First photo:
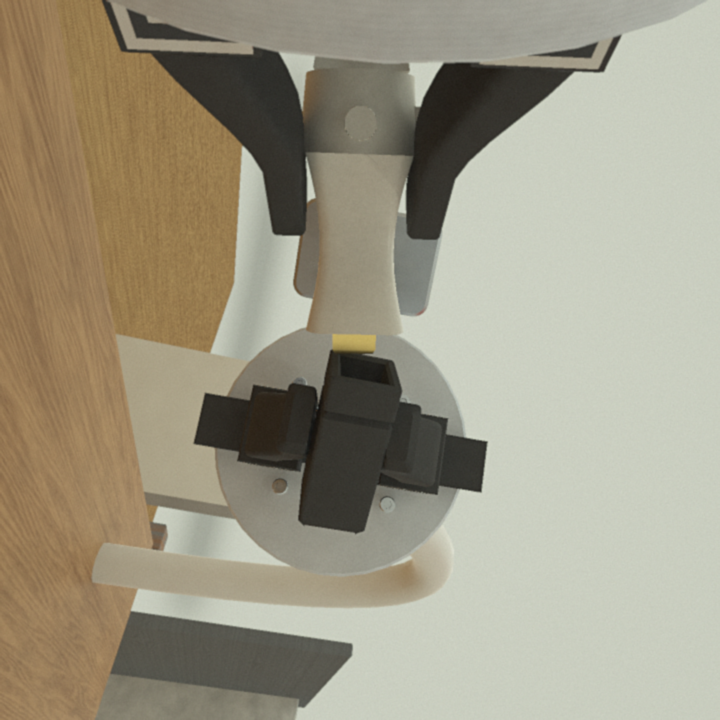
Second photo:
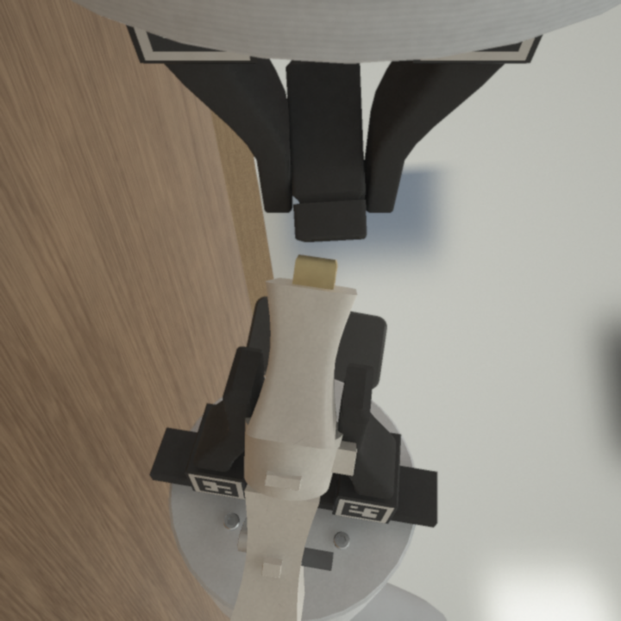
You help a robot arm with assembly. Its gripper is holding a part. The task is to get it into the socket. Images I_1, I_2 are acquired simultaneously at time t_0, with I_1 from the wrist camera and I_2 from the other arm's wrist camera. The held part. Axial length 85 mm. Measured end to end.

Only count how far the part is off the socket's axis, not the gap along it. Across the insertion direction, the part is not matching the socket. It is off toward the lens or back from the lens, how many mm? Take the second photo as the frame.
Toward the lens, 2 mm.
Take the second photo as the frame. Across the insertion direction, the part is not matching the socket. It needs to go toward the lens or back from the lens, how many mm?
Back from the lens, 2 mm.
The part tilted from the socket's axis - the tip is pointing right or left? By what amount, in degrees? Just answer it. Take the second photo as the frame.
Right, 11°
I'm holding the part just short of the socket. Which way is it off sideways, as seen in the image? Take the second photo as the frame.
Left.
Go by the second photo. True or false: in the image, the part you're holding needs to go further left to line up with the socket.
False
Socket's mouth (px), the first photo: [364, 367]
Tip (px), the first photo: [353, 345]
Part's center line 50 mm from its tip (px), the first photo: [360, 84]
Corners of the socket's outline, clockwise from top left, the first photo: [340, 352], [385, 361], [391, 384], [341, 374]
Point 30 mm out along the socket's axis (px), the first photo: [399, 226]
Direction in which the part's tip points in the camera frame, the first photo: [-0.03, 0.94, 0.34]
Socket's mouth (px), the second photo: [332, 239]
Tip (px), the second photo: [318, 257]
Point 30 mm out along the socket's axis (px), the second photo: [339, 371]
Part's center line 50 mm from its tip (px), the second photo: [287, 472]
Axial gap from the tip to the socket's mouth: 4 mm
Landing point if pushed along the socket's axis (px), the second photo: [317, 240]
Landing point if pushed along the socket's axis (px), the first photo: [349, 361]
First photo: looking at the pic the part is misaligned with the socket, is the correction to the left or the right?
to the right
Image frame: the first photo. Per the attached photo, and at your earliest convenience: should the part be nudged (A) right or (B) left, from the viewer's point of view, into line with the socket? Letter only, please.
A
